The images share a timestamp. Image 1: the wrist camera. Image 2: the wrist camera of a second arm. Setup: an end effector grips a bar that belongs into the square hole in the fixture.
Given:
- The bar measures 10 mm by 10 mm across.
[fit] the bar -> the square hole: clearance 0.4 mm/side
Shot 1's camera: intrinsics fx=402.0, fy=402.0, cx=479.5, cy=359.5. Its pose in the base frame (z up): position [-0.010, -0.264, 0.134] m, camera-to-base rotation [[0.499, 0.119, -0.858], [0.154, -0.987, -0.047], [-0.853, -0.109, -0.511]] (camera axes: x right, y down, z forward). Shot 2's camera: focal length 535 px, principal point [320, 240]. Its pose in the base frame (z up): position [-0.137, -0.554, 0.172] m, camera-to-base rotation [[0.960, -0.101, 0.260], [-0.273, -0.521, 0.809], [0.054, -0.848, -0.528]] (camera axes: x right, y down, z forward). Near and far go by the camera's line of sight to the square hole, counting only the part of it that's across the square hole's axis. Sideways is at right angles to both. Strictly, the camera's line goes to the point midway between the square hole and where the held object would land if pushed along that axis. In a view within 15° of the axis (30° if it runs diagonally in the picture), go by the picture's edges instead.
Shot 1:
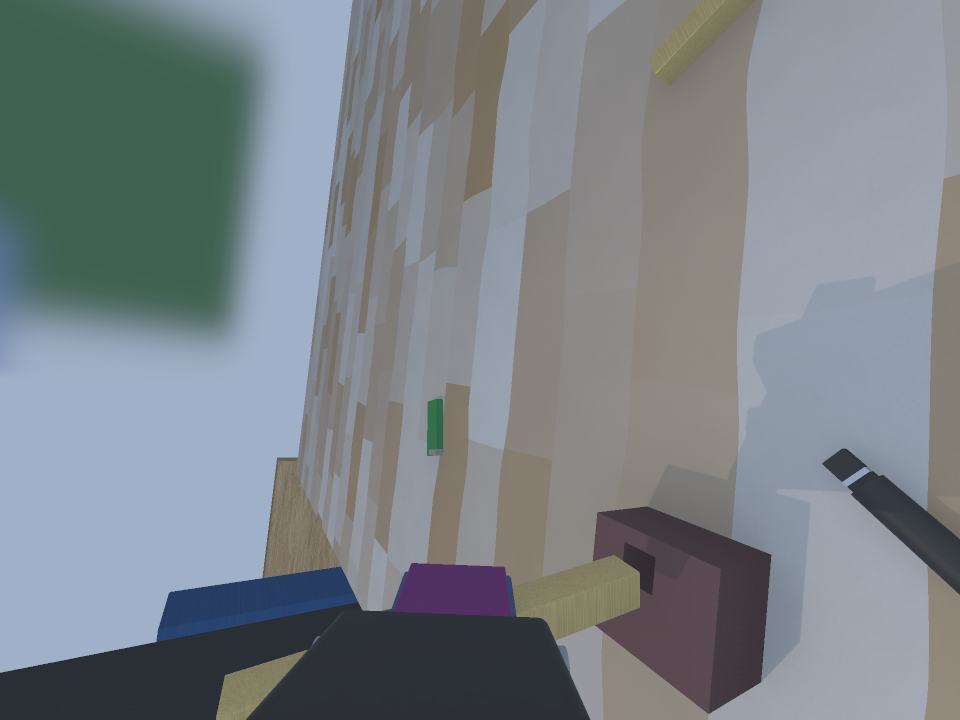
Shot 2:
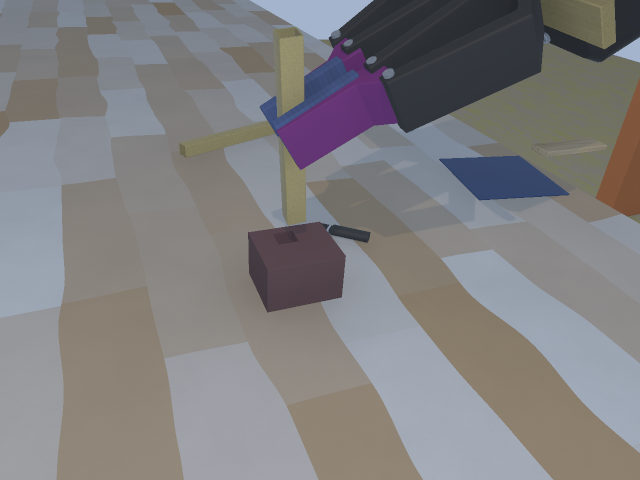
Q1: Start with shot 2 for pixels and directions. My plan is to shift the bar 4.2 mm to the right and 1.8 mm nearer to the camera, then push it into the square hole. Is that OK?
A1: Not yet. That move goes the wrong way. Tilt the bar's rear end 3° to the right and 10° further from the camera, pivoting on its tip. Move the bar 4.2 mm to the left and 1.8 mm nearer to the camera. Then push it straight in.

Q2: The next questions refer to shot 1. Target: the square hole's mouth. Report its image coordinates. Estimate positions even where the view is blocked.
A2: [637, 567]

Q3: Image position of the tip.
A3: [625, 580]

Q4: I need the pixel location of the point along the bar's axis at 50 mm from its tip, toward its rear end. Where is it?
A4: [455, 639]

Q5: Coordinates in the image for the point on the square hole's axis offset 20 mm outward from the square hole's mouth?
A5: [590, 579]

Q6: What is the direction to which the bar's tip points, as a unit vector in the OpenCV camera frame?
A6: [0.91, -0.04, 0.42]

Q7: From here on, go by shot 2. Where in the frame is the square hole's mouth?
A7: [285, 237]

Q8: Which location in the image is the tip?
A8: [294, 217]

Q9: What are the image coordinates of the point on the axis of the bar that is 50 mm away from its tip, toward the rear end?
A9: [291, 131]

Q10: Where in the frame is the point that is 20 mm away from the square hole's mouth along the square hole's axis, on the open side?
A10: [286, 203]

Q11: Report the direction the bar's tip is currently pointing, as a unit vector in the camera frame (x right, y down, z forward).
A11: [-0.01, 0.74, 0.67]

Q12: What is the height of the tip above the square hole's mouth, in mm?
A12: 11.0 mm

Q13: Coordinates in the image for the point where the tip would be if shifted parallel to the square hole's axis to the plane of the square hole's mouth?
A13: [293, 235]

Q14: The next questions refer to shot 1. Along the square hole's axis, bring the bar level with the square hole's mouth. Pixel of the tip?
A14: [651, 574]

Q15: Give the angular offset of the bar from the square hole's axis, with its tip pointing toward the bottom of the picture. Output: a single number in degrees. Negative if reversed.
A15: -3

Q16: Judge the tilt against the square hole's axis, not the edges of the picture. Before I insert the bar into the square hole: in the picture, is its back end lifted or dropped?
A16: Dropped
